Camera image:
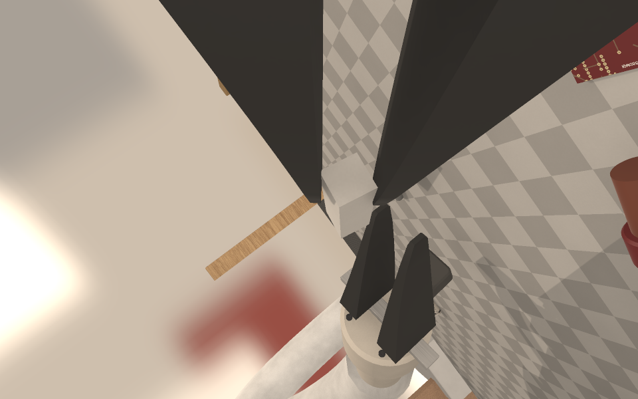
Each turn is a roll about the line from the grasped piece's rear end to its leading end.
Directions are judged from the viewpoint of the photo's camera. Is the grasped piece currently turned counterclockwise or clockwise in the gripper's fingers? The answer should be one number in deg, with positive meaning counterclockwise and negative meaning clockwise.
30
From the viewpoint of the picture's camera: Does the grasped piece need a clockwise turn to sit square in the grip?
yes
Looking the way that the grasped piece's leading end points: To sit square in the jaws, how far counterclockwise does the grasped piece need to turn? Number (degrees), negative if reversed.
-30
